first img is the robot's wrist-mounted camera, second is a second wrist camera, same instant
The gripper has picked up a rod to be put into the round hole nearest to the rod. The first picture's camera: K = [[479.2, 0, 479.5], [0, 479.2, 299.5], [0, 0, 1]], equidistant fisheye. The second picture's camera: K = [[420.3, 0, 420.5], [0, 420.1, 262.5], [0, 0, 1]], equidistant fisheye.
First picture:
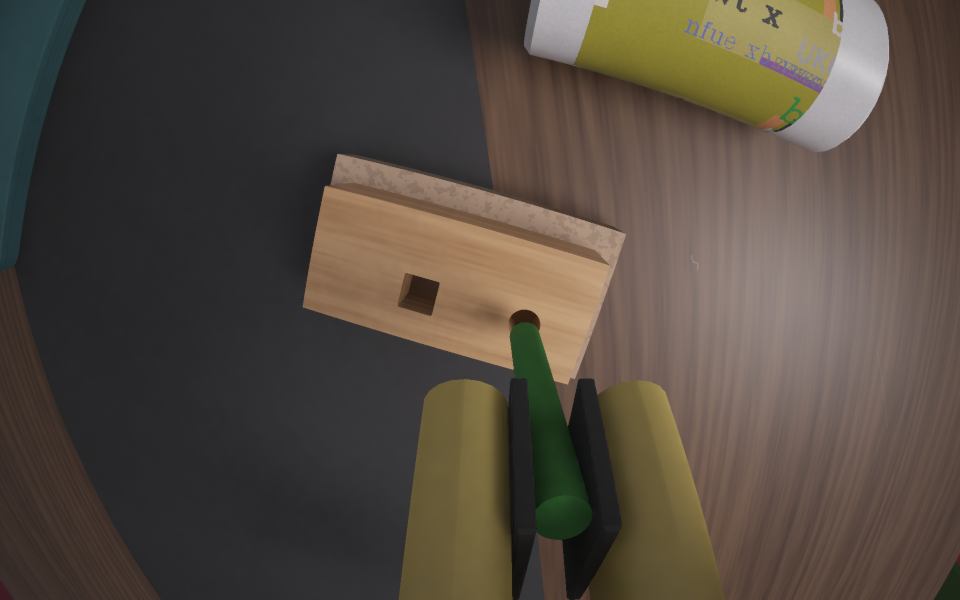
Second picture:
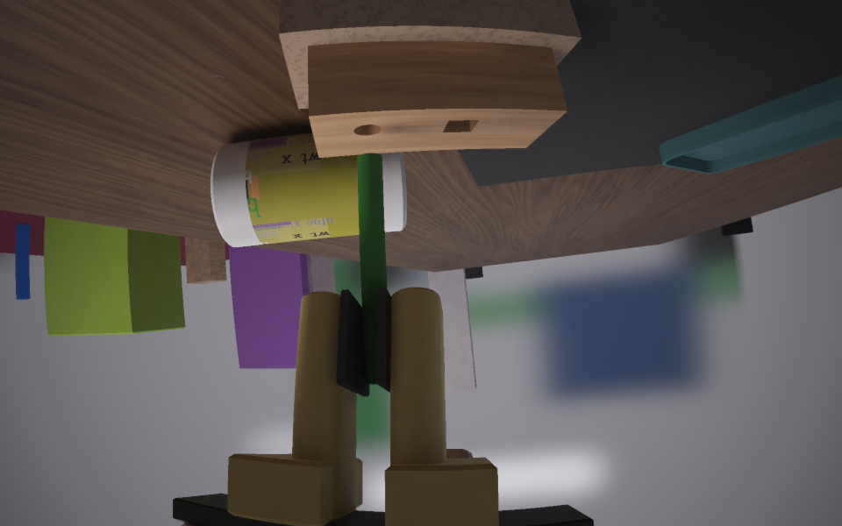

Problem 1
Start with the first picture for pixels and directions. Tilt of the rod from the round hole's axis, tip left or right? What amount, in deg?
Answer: Left, 3°

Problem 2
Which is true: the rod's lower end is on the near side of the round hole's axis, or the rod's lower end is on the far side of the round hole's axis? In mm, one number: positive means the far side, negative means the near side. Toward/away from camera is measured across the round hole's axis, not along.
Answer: 0

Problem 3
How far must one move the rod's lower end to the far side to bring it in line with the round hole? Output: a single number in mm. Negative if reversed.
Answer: 0

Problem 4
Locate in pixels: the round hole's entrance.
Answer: [524, 324]

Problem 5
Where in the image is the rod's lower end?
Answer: [524, 336]

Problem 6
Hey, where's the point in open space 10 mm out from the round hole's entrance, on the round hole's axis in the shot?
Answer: [524, 339]

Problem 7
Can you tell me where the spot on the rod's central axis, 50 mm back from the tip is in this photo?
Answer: [551, 466]

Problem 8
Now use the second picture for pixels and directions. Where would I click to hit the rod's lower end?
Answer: [369, 157]

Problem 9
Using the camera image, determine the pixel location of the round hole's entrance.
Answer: [367, 130]

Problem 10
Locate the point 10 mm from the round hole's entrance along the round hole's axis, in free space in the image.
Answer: [370, 163]

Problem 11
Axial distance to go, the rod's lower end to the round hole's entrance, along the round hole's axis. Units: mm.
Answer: 8 mm

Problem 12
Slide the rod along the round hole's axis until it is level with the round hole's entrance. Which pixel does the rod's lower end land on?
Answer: [367, 130]

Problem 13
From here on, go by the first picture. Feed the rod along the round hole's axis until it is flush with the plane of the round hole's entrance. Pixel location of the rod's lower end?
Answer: [524, 325]

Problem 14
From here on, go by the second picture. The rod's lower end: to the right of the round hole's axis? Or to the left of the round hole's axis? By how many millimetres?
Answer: 0 mm
